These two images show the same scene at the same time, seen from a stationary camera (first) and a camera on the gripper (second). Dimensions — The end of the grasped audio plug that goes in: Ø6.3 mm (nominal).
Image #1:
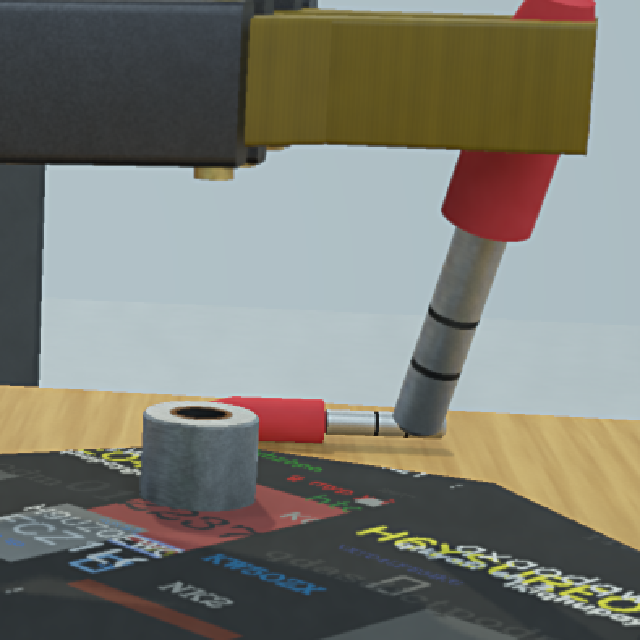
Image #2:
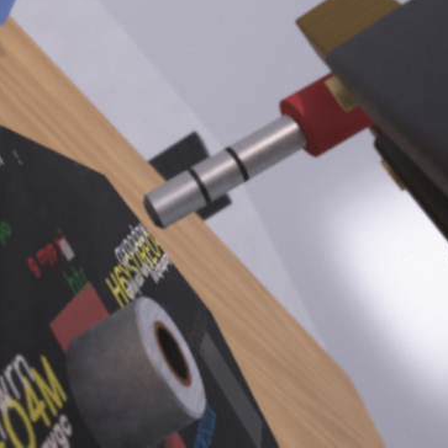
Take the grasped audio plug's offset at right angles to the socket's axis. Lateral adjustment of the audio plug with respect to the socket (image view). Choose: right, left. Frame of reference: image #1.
Left

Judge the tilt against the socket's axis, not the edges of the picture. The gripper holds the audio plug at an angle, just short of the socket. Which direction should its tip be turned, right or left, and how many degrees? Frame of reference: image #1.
Right, 12 degrees

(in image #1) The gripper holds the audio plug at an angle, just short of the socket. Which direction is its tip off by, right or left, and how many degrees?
Left, 12 degrees

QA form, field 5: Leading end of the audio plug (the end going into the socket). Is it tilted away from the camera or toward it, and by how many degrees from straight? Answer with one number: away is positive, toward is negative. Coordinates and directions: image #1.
16°

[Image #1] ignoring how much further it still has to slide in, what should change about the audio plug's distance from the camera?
make it farther

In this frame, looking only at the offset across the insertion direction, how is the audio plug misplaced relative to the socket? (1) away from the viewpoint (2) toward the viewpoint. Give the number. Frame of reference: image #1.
2
